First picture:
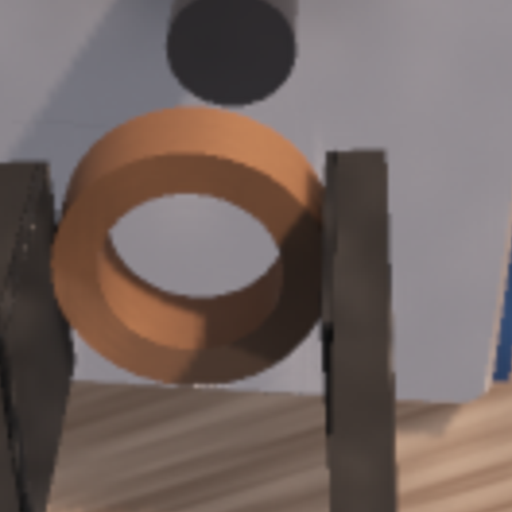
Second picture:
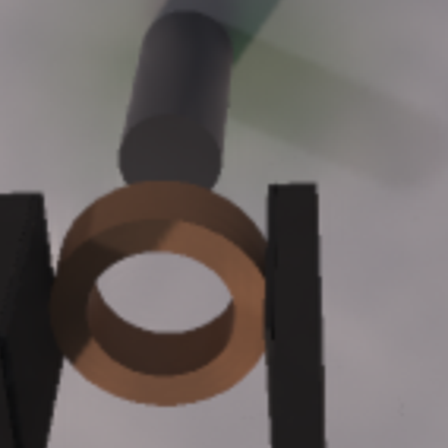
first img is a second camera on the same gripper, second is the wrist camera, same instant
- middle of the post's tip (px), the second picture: [169, 161]
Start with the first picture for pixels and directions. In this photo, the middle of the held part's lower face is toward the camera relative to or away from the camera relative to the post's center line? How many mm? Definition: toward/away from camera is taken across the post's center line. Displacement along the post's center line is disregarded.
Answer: 1 mm away
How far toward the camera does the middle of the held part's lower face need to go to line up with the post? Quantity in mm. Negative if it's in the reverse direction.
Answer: 1
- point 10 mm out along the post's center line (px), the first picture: [225, 111]
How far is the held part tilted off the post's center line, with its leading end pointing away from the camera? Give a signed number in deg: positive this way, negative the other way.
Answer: 1
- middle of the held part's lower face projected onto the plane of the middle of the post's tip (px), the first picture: [213, 64]
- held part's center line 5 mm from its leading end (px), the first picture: [192, 260]
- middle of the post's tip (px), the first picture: [231, 49]
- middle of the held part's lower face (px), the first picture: [197, 222]
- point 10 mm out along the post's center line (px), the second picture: [162, 210]
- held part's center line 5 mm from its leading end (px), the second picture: [162, 304]
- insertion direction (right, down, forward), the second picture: [0.01, -0.51, 0.86]
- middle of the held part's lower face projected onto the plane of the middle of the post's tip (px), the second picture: [184, 149]
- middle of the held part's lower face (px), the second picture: [166, 273]
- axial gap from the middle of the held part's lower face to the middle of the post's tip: 24 mm
